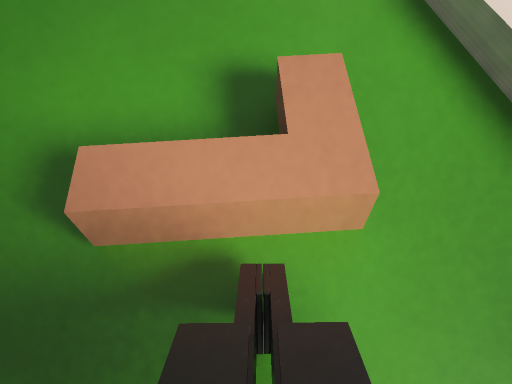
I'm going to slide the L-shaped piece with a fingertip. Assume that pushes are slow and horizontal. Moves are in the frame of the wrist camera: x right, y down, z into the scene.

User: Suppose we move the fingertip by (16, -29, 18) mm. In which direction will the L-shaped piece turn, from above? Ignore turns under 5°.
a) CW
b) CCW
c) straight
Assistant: b

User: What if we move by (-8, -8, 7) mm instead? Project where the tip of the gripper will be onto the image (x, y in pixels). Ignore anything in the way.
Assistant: (235, 259)
